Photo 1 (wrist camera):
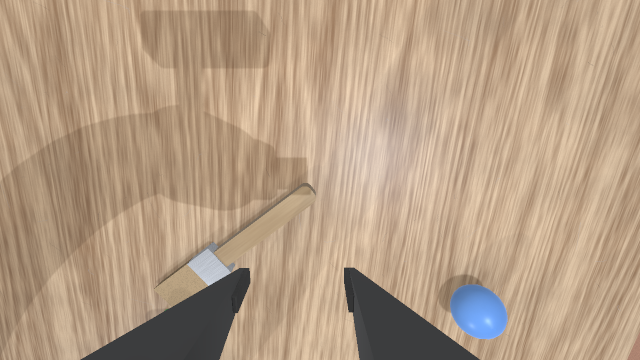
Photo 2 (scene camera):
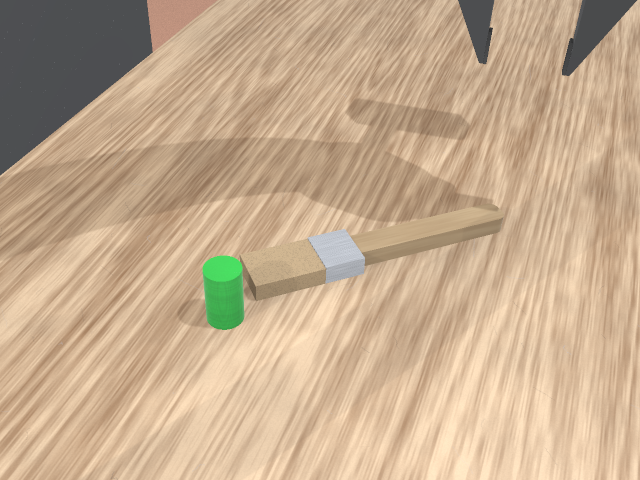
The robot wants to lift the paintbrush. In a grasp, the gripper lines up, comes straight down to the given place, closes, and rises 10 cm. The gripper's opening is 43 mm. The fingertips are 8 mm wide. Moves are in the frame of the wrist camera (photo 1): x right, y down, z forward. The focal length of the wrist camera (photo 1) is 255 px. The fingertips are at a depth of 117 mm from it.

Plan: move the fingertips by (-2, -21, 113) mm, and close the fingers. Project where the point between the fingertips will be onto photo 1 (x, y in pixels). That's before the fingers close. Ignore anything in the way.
(306, 204)

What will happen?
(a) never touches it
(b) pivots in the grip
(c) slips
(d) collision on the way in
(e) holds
d

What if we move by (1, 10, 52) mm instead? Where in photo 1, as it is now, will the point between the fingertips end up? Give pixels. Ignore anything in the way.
(306, 260)

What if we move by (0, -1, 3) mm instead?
(297, 270)
